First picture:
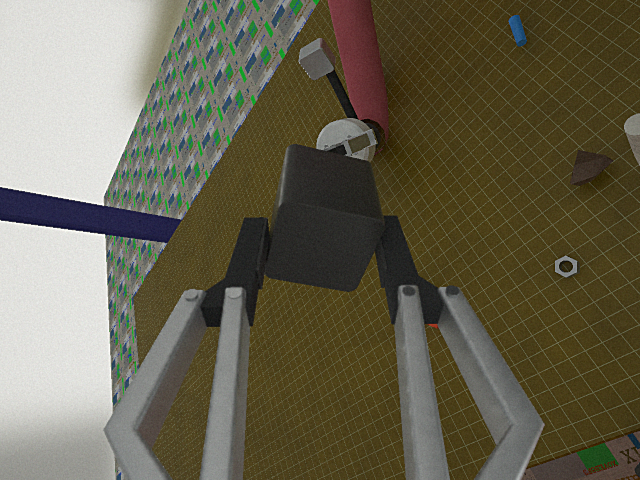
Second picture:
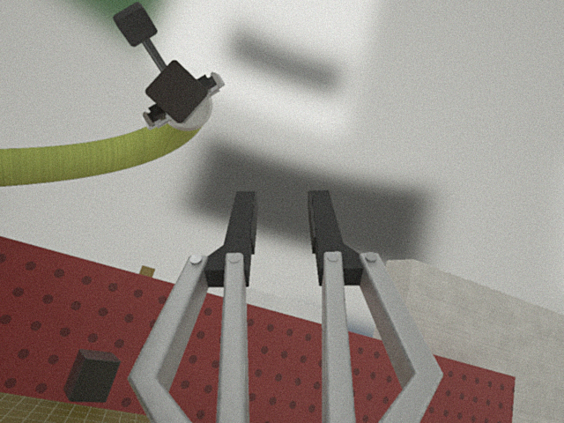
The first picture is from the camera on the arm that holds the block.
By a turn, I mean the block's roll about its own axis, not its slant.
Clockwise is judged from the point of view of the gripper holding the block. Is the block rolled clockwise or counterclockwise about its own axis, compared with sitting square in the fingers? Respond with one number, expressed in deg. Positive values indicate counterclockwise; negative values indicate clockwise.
-15.3
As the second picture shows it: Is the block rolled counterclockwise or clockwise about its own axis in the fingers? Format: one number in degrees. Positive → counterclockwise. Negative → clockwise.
15.3
